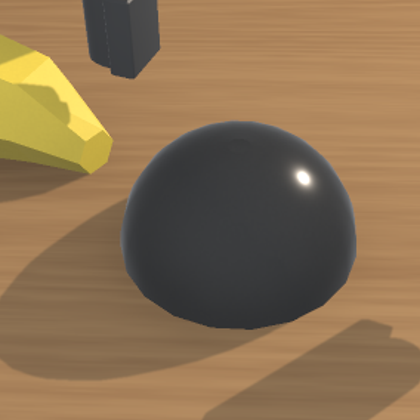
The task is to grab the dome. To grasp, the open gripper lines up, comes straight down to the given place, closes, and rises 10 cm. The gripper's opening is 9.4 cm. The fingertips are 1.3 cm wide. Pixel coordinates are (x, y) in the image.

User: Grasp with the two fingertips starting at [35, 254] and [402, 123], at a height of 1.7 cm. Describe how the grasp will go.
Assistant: It slips out of the fingers as they lift.
